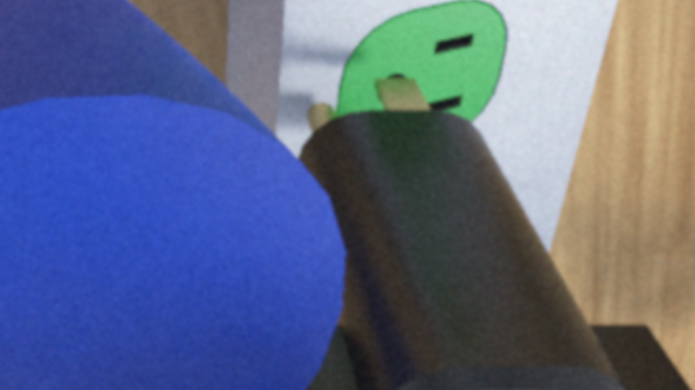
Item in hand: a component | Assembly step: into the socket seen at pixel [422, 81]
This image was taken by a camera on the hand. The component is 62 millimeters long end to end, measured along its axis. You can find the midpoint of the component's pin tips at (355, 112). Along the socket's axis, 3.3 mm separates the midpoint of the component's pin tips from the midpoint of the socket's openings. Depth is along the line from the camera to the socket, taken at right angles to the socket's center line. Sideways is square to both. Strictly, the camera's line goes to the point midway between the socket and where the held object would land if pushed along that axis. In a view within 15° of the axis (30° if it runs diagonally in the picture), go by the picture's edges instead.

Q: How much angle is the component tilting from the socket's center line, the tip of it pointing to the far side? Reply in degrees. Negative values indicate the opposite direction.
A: +11
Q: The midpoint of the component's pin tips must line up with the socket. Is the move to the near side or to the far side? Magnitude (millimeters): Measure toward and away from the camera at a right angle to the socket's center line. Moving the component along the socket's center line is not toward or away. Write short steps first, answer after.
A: Tip at (355, 112), socket at (422, 81)
Gap along the axis ≈ 3.3 mm
Pushed straight in, it lands at (345, 101)
Its miss has a component of 38.1 px to the near side
Scale that way ≈ 4.1 px/mm
Offset = 38.1 / 4.1 = 9.3 mm
Answer: Far side, 9.3 mm
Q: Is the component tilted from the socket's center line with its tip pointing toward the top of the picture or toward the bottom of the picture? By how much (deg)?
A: Up, 13°
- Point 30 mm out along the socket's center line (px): (545, 193)
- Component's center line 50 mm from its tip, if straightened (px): (576, 348)
